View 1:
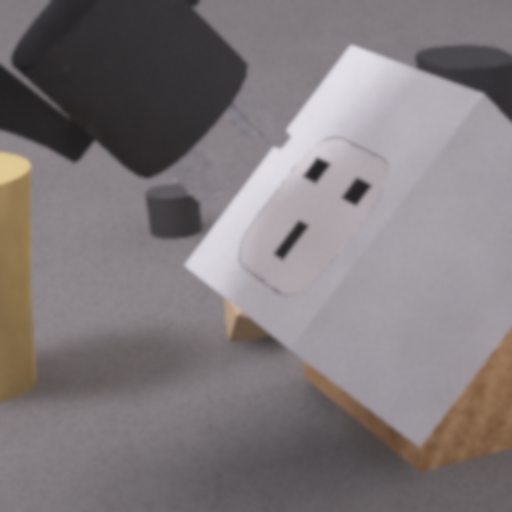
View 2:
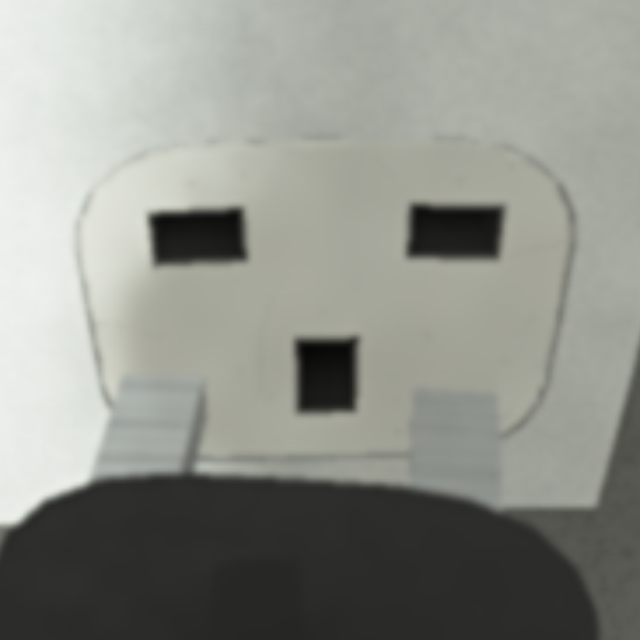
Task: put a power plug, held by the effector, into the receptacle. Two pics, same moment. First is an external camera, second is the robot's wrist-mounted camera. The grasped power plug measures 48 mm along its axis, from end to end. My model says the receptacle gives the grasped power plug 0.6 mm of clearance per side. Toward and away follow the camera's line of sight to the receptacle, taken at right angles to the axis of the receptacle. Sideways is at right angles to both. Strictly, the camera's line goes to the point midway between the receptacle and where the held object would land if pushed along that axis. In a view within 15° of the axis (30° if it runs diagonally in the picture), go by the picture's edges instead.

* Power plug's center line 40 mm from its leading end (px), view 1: [98, 33]

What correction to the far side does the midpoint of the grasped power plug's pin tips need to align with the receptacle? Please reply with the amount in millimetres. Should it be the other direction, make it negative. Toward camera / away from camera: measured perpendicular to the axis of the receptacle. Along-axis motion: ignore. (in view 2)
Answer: -2
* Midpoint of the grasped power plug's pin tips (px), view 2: [309, 487]
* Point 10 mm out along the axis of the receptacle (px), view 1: [279, 187]
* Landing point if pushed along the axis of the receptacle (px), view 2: [303, 336]
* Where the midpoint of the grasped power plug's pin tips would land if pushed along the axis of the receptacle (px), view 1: [300, 219]

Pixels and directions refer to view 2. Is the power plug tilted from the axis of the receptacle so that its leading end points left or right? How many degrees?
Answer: Right, 6.7 degrees

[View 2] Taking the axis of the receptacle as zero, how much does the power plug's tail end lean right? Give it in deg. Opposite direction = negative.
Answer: -6.7
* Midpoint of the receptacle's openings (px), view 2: [326, 316]
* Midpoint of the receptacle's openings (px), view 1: [310, 213]
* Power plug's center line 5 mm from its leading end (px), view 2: [303, 531]

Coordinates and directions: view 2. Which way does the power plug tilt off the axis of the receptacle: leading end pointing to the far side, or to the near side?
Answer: Far side
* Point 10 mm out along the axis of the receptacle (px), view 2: [331, 390]
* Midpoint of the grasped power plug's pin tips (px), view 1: [239, 168]
